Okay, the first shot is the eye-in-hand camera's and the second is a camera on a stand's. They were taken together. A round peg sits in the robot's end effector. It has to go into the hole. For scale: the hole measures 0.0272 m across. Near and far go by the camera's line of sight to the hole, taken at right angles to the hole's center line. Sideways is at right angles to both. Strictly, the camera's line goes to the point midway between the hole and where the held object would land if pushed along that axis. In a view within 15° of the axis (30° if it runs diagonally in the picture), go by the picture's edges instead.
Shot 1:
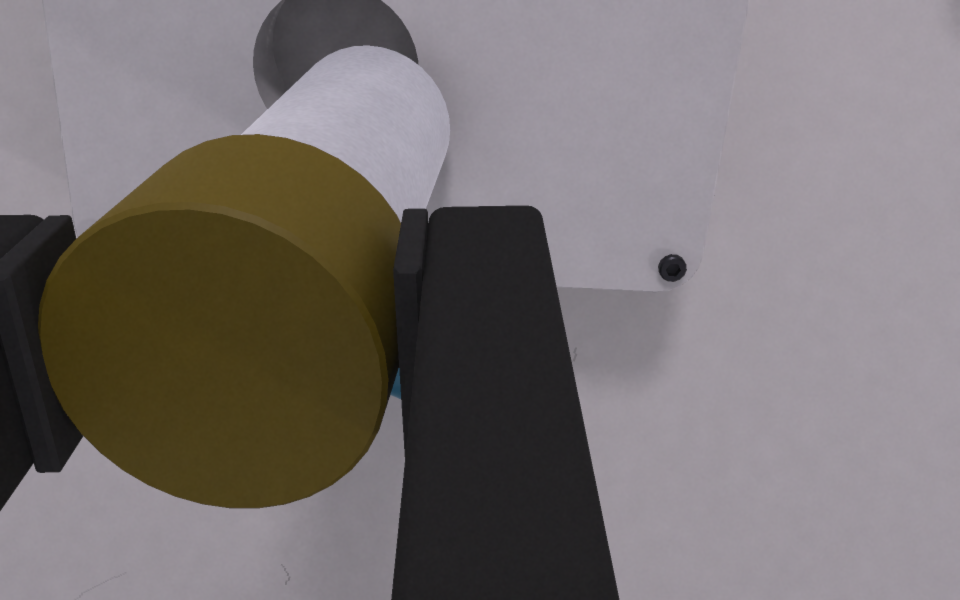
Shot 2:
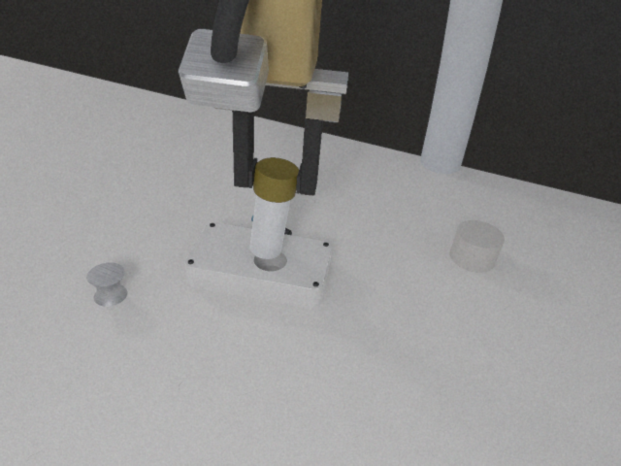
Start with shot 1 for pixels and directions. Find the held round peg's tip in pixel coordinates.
x=370, y=126
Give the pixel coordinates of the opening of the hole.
x=336, y=70
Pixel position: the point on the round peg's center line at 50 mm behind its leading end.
x=289, y=250
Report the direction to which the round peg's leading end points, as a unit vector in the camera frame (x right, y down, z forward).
[0.09, -0.45, 0.89]
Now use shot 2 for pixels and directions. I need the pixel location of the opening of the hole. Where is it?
x=270, y=260
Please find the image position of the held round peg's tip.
x=265, y=248
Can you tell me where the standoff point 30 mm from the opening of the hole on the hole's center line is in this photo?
x=271, y=230
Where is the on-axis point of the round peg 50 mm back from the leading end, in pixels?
x=273, y=198
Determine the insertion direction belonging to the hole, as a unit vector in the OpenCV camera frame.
[-0.07, 0.80, 0.60]
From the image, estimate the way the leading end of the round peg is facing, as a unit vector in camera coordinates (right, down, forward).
[-0.17, 0.79, 0.59]
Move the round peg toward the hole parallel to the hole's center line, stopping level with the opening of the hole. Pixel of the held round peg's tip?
x=265, y=253
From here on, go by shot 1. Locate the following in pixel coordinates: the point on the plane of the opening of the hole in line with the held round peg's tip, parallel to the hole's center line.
x=373, y=118
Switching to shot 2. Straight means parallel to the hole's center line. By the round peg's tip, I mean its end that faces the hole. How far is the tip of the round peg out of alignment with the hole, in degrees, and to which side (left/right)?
5.7 degrees, left
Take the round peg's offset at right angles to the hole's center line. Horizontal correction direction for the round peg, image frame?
right
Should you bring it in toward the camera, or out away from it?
In toward the camera
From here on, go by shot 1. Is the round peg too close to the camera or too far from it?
Too far
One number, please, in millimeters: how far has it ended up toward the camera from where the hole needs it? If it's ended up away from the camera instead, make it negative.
-5 mm
